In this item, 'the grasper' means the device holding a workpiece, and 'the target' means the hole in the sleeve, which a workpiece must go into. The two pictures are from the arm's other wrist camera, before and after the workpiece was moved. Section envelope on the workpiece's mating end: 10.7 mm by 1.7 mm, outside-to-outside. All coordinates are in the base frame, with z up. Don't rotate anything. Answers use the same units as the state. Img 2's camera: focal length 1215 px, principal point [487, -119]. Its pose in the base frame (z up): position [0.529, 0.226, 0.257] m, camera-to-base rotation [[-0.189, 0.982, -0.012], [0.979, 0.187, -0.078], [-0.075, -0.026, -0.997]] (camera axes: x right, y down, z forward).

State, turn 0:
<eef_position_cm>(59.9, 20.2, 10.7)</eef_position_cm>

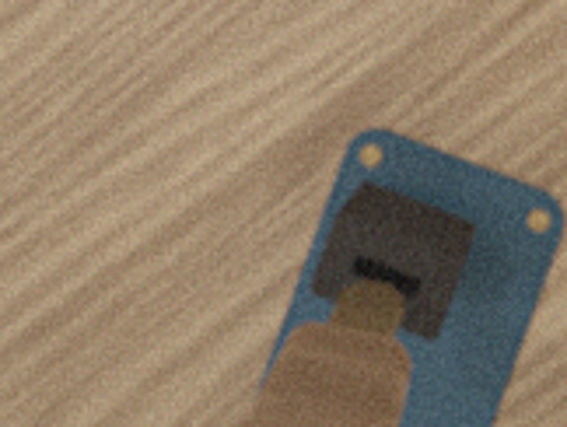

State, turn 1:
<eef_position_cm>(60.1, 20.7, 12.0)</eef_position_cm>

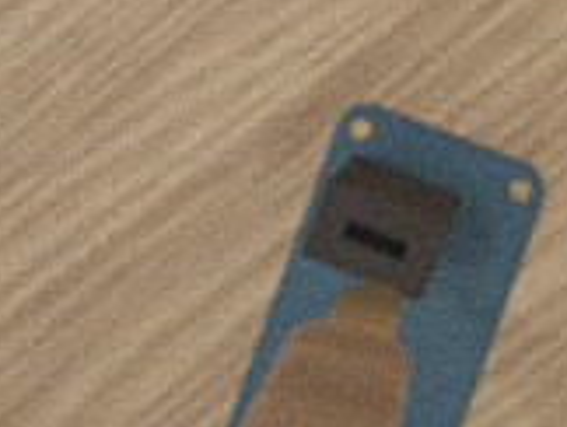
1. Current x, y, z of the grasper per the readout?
(60.1, 20.7, 12.0)
